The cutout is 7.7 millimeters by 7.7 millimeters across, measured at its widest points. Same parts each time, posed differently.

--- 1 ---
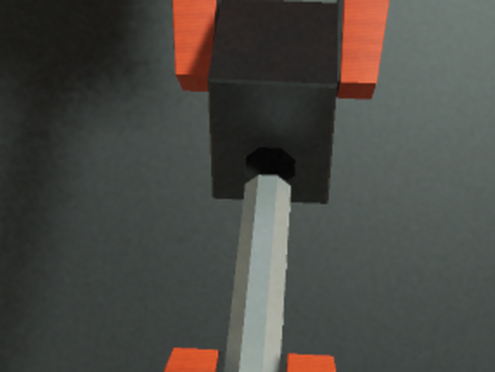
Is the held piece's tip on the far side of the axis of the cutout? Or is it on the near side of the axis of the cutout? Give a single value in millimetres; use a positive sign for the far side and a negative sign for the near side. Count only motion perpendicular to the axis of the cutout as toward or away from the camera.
0.0
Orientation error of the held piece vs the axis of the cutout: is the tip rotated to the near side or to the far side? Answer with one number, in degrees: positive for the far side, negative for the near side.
0
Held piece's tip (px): [267, 191]
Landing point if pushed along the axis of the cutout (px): [270, 167]

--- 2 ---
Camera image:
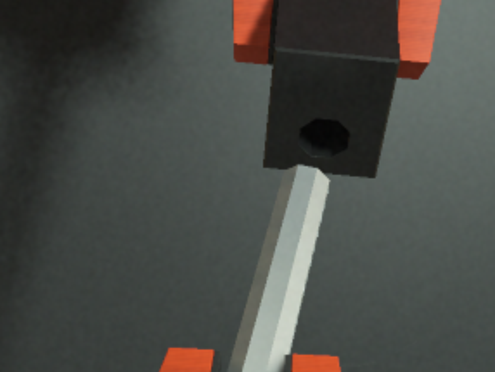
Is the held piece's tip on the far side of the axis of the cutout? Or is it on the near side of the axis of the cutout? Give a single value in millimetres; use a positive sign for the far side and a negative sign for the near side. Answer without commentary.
-2.0
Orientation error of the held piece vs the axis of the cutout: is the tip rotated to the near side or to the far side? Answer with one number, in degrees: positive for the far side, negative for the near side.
-6
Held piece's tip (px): [306, 181]
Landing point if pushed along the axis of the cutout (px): [308, 128]

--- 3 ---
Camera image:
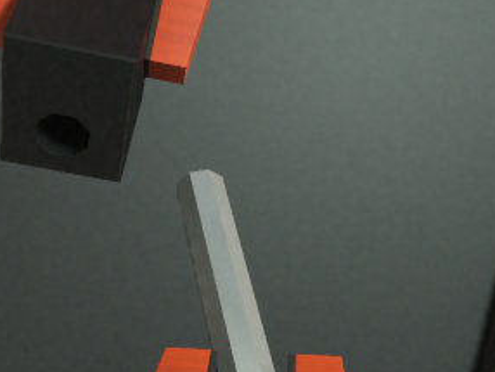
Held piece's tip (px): [199, 186]
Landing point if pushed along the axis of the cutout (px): [203, 164]

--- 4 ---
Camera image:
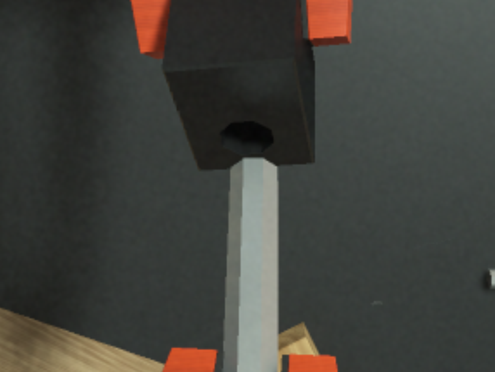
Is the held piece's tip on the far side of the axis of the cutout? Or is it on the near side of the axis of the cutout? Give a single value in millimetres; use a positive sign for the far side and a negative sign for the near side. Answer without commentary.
-0.4
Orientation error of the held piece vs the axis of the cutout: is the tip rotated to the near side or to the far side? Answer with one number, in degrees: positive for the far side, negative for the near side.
3
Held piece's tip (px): [254, 173]
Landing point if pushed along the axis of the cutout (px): [256, 137]

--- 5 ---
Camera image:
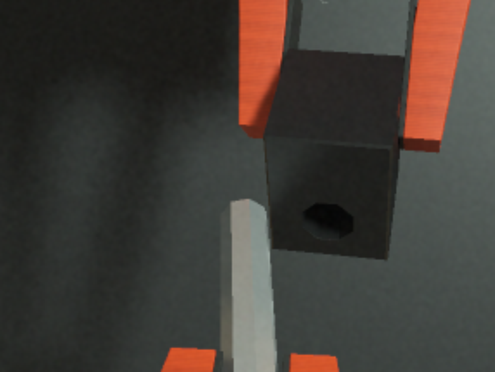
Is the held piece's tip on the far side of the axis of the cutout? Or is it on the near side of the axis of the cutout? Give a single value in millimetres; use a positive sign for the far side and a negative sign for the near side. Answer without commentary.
2.1
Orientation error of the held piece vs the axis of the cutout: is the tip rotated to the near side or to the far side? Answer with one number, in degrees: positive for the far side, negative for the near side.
13
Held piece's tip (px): [244, 218]
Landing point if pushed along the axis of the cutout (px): [245, 212]

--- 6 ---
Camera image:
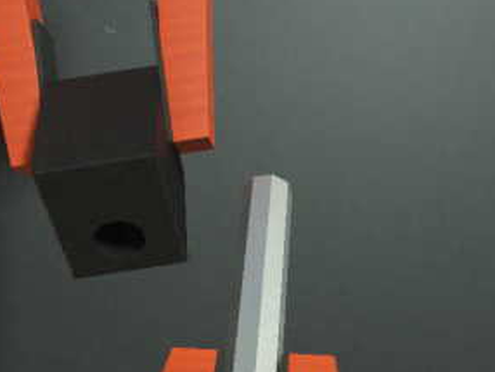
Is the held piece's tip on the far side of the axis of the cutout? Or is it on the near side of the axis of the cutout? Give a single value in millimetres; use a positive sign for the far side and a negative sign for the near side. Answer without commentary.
-10.0
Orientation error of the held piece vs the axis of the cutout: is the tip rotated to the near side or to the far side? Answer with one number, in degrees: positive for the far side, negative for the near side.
-1
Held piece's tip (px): [267, 191]
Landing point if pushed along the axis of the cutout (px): [267, 185]

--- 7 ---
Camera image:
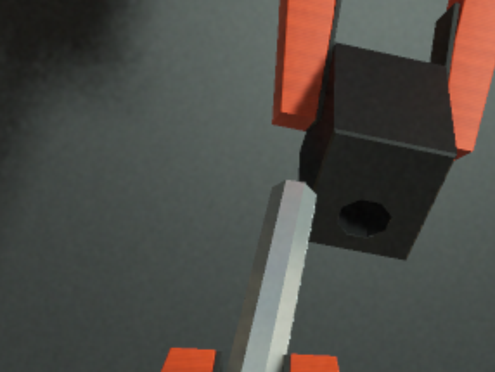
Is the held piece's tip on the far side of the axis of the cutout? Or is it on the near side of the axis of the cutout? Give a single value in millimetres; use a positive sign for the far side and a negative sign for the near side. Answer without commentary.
-5.9
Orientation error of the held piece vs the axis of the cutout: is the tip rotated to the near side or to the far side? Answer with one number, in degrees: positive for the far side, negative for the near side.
2
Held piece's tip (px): [293, 197]
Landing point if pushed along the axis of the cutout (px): [293, 190]

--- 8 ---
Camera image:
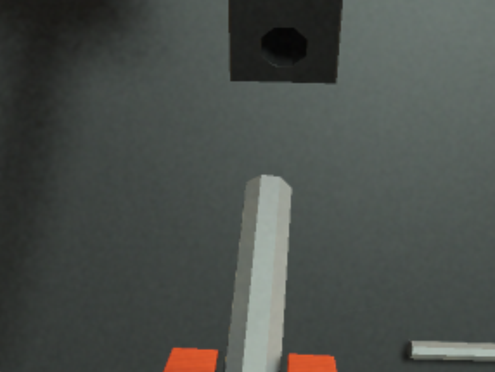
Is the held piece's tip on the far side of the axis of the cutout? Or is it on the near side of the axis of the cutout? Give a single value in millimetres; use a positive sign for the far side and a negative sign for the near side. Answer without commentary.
5.8
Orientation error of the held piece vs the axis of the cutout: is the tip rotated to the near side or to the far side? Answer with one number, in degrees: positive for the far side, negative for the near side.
1
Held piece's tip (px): [267, 191]
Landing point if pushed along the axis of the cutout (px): [272, 74]
